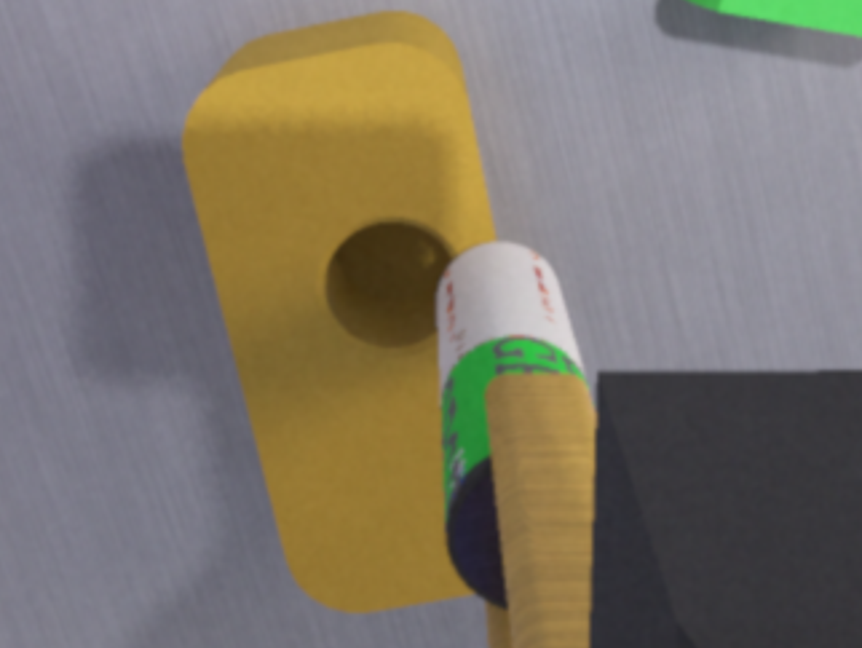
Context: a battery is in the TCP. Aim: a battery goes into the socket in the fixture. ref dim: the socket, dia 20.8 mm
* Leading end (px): (498, 299)
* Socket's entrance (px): (391, 288)
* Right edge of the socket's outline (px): (458, 285)
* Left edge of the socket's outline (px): (324, 291)
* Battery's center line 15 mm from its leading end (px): (505, 339)
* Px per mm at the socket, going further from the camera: 6.1
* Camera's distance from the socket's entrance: 19.9 cm
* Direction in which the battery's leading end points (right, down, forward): [0.02, -0.25, 0.97]
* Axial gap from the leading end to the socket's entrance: 6.1 mm
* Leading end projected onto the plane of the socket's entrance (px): (496, 285)
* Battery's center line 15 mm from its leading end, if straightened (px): (505, 339)
